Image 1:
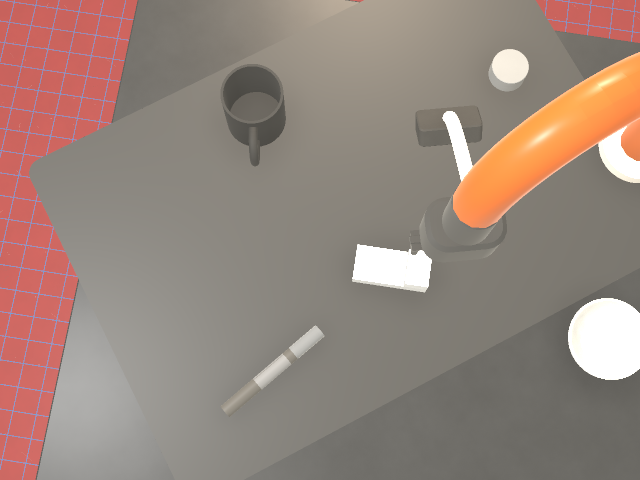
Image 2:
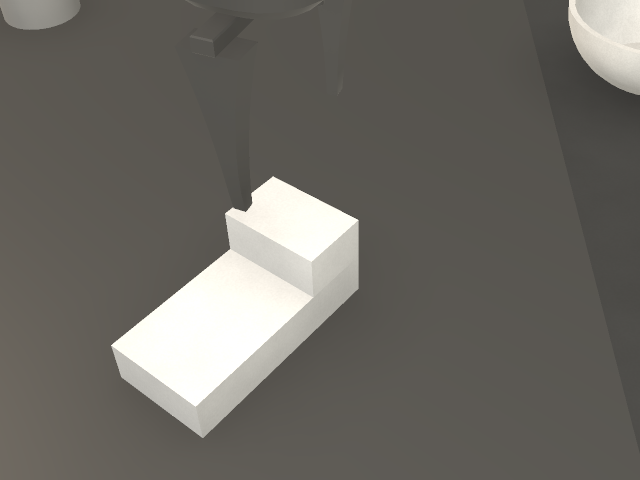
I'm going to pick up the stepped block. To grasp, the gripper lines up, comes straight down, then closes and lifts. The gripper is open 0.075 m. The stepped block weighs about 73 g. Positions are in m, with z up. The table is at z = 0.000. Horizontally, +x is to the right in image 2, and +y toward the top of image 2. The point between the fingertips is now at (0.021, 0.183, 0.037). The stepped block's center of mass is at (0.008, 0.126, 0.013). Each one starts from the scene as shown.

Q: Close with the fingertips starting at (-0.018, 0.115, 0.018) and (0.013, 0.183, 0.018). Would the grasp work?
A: No.

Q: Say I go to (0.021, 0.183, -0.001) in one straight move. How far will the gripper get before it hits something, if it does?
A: About 0.001 m
